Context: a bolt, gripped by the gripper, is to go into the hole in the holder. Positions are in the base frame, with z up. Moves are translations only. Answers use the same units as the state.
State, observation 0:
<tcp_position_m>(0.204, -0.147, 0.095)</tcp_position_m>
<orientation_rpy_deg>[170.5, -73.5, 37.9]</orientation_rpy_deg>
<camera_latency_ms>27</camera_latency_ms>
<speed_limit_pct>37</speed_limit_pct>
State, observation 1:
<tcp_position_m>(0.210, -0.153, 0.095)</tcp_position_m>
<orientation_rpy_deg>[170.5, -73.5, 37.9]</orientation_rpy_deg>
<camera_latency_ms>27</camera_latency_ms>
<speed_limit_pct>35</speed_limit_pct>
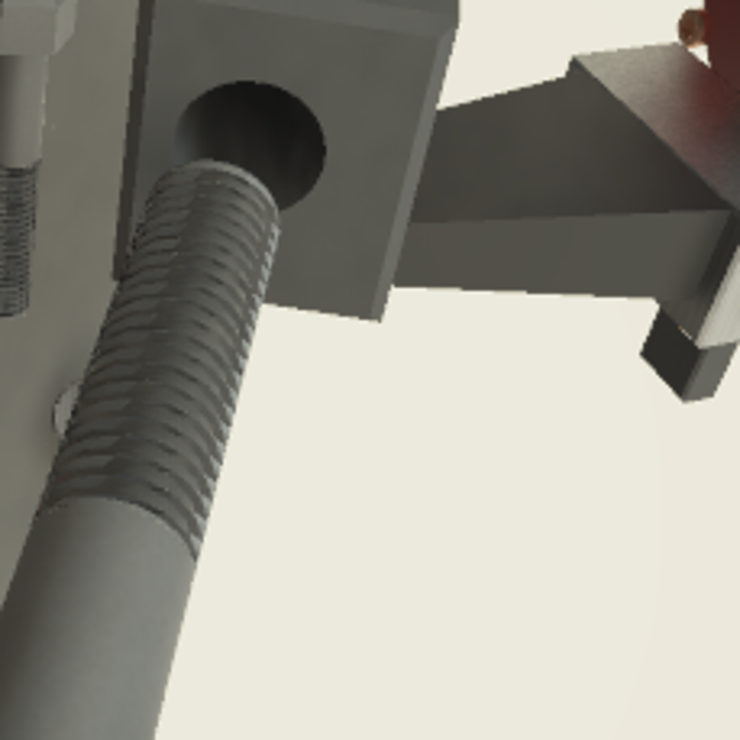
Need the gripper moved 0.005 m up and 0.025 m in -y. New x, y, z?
(0.210, -0.178, 0.100)

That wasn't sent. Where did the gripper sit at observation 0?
(0.204, -0.147, 0.095)
